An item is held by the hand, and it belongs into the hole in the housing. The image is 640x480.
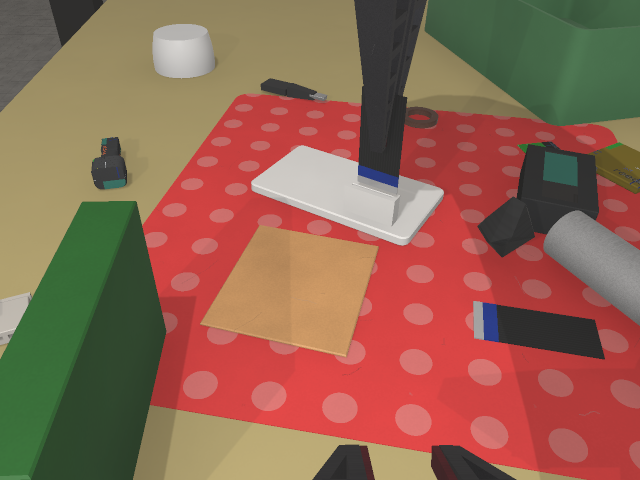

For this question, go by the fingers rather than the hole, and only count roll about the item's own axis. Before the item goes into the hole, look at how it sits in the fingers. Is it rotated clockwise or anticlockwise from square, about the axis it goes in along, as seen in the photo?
It's rotated clockwise from square.
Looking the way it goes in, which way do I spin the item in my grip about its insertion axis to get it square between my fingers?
Counterclockwise
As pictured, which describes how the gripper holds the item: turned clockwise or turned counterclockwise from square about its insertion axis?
It's held turned clockwise from square.
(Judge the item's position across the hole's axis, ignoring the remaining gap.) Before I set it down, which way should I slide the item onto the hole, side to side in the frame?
Left
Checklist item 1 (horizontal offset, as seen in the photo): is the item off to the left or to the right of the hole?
Right
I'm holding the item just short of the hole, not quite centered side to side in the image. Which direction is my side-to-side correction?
Leftward.
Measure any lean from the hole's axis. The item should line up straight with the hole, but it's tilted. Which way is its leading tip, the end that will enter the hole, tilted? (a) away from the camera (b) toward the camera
a
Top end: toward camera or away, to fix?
away
